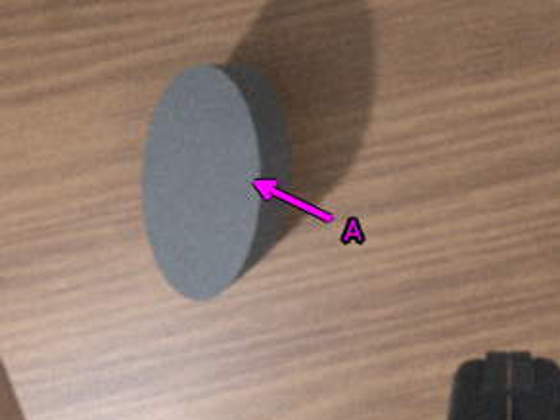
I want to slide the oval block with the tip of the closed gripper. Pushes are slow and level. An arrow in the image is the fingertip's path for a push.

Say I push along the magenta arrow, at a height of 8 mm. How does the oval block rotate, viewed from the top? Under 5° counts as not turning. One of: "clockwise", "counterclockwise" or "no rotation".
no rotation
